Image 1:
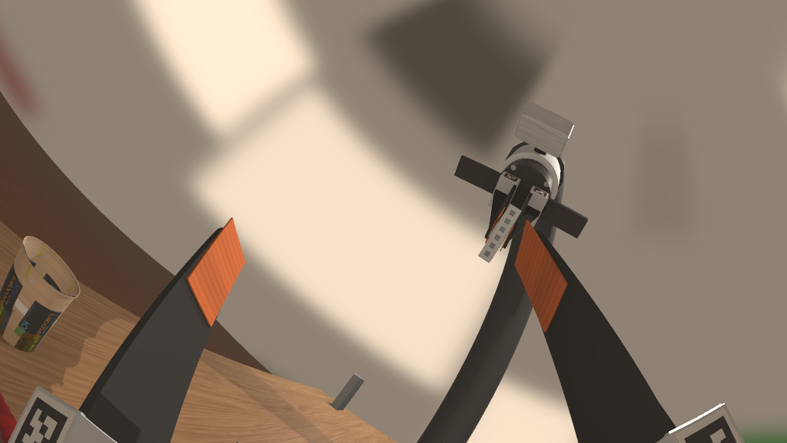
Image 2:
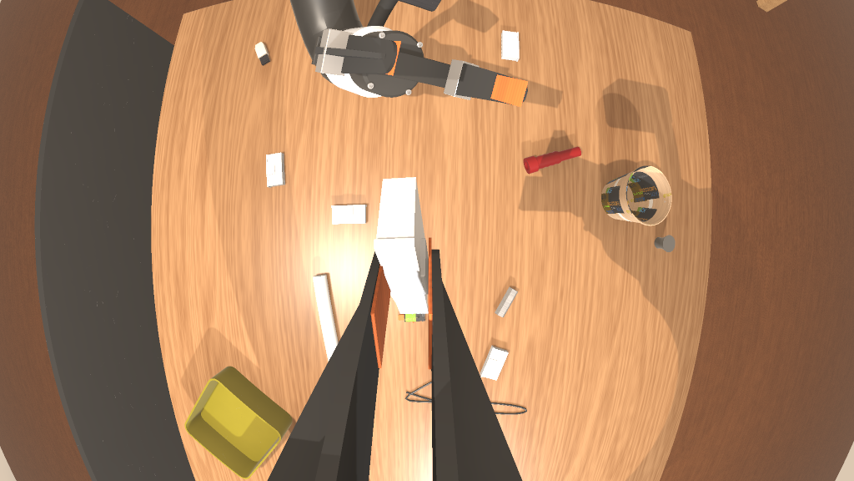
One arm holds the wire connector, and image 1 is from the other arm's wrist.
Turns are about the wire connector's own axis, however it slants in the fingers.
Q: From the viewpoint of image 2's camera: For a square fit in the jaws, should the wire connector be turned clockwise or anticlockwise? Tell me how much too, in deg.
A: clockwise, 5 degrees
